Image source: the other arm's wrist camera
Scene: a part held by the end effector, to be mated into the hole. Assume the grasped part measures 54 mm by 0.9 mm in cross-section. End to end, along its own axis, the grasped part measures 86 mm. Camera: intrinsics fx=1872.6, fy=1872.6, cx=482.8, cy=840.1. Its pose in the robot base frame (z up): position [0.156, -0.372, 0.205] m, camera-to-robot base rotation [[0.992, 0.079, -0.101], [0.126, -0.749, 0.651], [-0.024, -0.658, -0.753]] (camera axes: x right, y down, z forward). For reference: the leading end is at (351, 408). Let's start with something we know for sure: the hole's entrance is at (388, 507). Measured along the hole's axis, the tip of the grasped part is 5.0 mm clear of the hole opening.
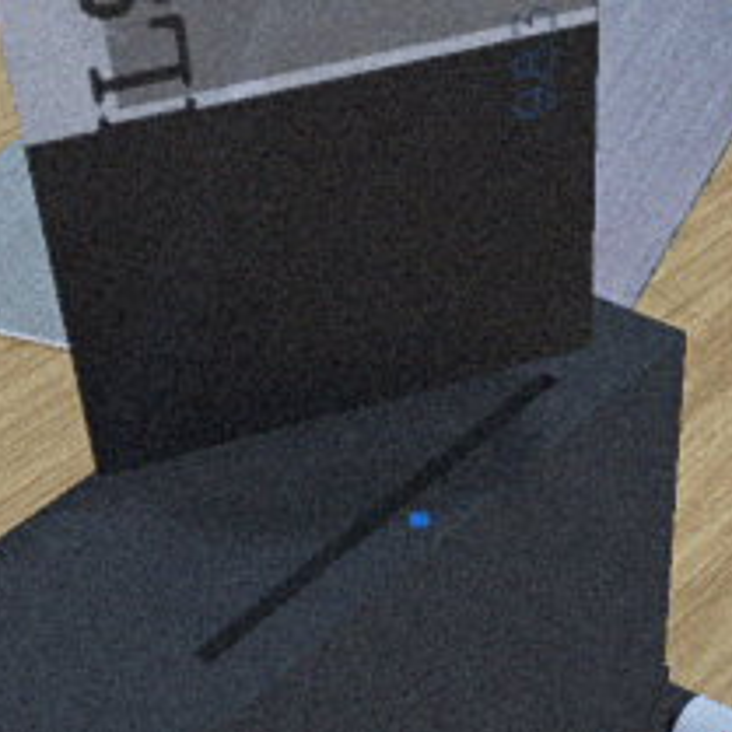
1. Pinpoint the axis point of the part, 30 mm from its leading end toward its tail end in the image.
(326, 134)
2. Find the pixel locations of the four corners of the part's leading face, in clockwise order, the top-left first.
(109, 469), (576, 346), (579, 351), (112, 474)
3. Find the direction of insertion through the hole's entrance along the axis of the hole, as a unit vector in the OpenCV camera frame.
[0.02, 0.66, 0.75]
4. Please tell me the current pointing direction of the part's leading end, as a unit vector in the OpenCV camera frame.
[0.02, 0.66, 0.75]
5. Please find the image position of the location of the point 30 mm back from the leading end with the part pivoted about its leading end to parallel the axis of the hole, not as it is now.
(326, 134)
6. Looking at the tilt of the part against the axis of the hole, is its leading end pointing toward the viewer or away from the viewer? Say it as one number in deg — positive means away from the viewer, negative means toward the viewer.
0
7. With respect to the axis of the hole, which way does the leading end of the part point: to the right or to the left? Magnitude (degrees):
0°
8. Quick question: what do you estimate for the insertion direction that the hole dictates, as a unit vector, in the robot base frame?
[0.00, 0.00, -1.00]
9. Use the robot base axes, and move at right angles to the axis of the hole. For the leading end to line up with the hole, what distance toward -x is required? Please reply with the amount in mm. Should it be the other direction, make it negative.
-5
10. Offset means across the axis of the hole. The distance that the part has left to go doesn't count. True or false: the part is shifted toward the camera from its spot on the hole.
False
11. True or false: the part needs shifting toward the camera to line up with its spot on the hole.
True
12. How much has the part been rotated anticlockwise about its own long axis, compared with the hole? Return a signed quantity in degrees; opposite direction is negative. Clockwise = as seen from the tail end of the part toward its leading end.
-30
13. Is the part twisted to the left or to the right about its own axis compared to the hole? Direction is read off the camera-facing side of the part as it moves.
Left
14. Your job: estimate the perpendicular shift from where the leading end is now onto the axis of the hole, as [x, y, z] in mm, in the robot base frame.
[5.0, -9.4, 0.0]
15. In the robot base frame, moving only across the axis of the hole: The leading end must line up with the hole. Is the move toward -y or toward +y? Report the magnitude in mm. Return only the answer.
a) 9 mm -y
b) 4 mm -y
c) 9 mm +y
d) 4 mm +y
a
